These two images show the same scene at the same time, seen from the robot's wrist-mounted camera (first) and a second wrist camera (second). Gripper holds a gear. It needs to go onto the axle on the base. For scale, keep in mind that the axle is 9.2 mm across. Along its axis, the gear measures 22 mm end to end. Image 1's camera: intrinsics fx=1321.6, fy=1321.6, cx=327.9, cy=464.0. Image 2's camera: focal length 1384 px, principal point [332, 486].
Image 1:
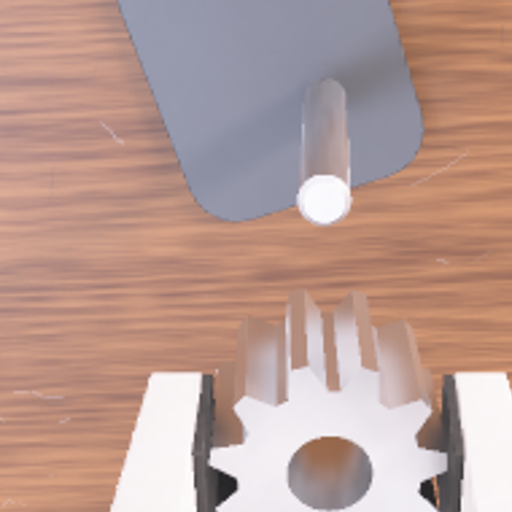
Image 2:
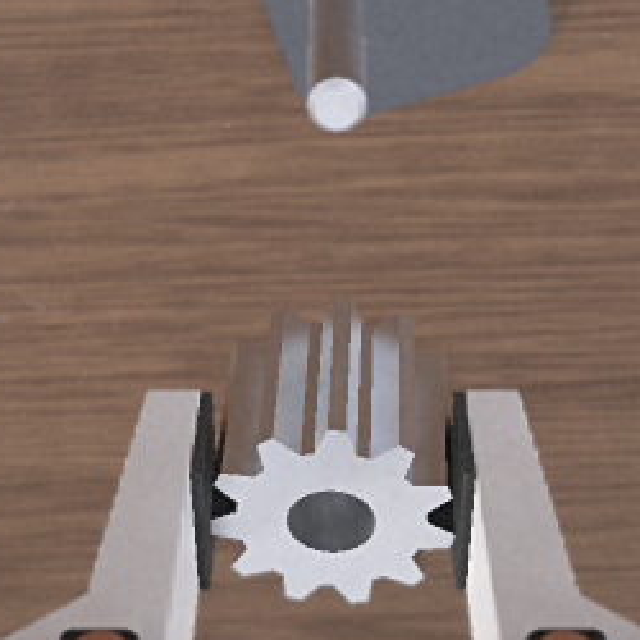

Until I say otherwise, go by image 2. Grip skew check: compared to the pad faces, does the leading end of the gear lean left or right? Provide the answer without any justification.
right

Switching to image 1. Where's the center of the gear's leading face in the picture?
[323, 387]

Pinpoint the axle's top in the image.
[324, 202]

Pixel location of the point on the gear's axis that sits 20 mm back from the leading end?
[329, 464]

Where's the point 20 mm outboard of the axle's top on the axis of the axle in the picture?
[324, 243]

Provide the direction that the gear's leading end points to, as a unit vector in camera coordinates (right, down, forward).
[-0.04, -0.49, 0.87]

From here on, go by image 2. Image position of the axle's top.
[337, 108]

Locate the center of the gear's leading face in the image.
[338, 388]

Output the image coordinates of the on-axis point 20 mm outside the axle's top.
[337, 178]

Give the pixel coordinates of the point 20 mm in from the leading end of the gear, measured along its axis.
[332, 507]

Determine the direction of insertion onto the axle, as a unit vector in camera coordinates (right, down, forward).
[0.00, -0.71, 0.71]

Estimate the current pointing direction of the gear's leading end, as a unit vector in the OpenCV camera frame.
[0.04, -0.71, 0.71]

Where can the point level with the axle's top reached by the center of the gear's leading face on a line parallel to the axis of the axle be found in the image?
[336, 99]

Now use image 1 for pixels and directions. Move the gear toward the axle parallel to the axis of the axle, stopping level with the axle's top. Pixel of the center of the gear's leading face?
[324, 211]
